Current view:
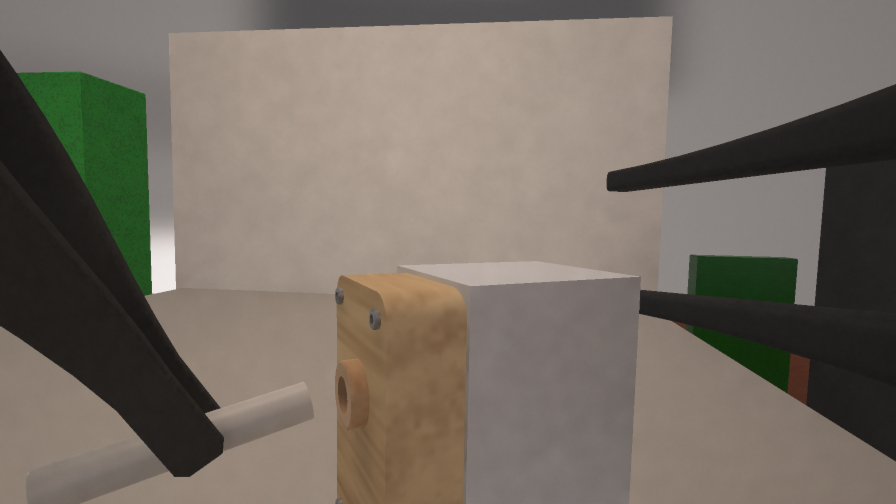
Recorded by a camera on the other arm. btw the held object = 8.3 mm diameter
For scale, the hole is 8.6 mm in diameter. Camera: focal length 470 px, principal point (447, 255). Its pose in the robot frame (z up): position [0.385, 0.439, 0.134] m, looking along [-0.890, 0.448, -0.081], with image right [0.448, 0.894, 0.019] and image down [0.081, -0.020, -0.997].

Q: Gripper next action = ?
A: Tilt the held object's back end 10° toward the top of the picture, pivoting on its tip. Then guide it straight in.
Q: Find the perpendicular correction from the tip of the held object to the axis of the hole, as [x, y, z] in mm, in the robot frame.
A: [0.0, 0.0, -0.1]
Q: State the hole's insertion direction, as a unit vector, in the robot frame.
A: [0.00, 1.00, 0.00]
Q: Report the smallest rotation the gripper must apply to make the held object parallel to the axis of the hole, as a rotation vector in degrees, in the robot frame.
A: [-10, 0, -4]
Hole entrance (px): (342, 395)
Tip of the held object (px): (307, 400)
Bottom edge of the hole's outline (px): (344, 414)
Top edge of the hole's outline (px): (340, 376)
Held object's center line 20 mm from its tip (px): (208, 434)
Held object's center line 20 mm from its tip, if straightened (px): (206, 415)
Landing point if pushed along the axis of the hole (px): (342, 394)
